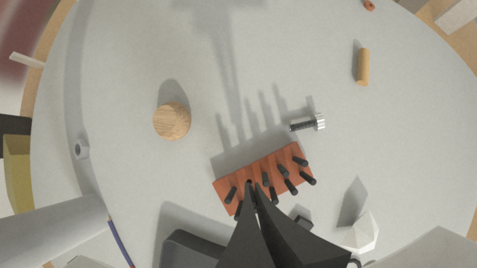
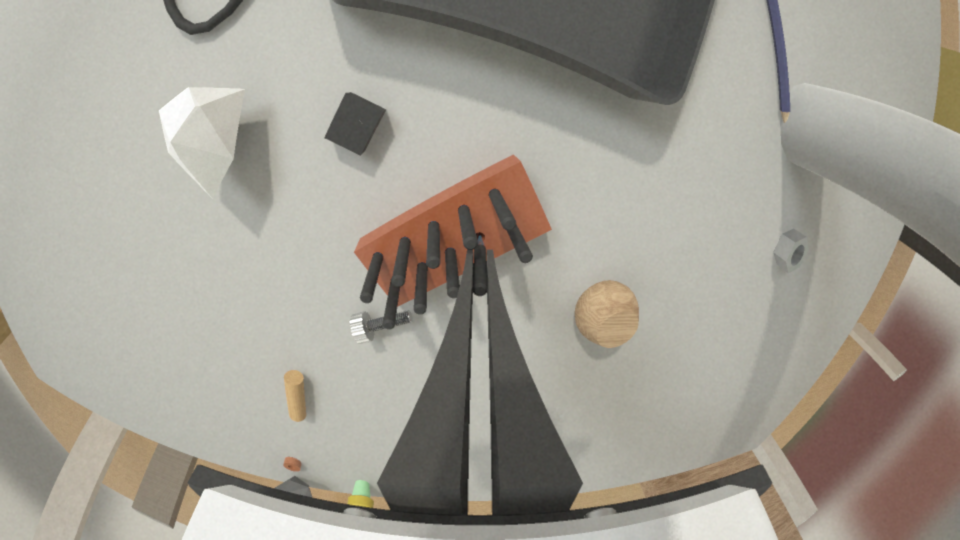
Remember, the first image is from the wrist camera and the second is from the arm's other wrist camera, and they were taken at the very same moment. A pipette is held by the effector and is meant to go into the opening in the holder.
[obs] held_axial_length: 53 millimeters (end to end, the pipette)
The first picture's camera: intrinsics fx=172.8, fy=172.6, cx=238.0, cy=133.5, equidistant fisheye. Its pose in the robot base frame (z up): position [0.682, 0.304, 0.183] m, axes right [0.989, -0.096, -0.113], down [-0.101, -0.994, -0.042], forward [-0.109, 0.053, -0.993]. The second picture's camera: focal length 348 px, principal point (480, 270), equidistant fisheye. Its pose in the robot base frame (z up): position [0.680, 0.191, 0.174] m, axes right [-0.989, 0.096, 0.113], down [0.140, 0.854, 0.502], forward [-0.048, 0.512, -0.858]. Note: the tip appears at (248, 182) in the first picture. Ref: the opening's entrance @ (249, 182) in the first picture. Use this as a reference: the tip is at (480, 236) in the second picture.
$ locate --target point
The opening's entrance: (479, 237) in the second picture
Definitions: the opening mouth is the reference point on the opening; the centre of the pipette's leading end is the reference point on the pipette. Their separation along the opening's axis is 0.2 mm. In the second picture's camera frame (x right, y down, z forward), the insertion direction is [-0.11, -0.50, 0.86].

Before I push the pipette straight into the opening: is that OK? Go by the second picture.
Not yet. Tilt the pipette's back end 6° to the right and 5° further from the camera, pivoting on its tip. Then slide it straight in.
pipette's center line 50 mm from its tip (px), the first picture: (253, 202)
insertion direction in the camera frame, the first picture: [0.11, 0.04, 0.99]
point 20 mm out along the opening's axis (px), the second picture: (484, 256)
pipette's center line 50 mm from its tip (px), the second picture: (479, 286)
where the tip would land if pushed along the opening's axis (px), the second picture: (480, 236)
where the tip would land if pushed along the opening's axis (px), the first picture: (248, 182)
